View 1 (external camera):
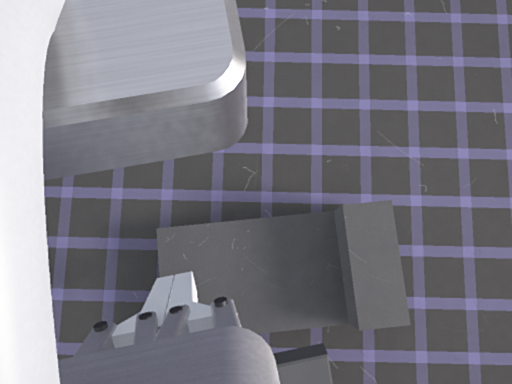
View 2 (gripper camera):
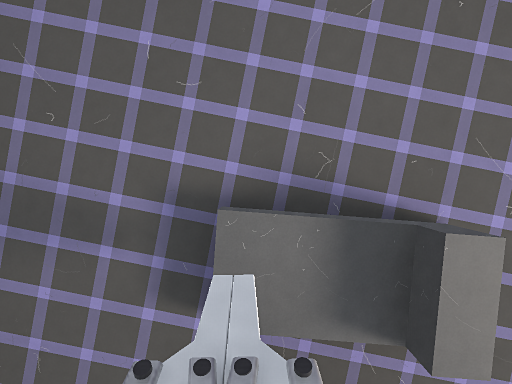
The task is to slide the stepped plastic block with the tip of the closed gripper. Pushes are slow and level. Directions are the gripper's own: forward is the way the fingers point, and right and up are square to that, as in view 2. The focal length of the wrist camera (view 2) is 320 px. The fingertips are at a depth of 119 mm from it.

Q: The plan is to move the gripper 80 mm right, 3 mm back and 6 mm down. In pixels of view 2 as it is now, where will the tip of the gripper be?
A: [449, 300]

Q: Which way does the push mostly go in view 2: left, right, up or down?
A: right

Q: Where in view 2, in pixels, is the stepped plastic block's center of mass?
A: [354, 278]

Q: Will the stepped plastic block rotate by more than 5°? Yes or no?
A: No
